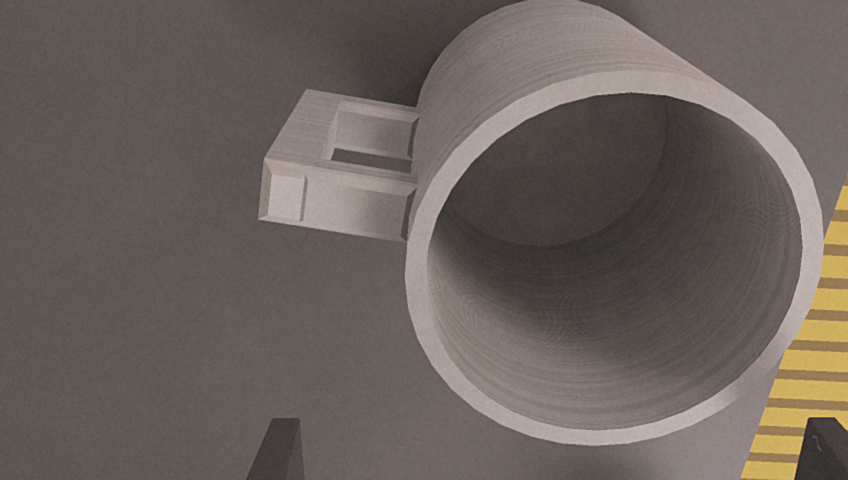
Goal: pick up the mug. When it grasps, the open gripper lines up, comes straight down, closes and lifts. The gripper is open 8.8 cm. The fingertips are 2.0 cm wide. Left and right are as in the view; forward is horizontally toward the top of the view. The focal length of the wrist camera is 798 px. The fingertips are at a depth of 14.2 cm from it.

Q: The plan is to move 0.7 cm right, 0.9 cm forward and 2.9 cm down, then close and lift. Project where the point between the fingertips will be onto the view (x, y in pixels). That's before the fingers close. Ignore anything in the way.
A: (569, 337)

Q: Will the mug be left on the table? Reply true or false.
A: false
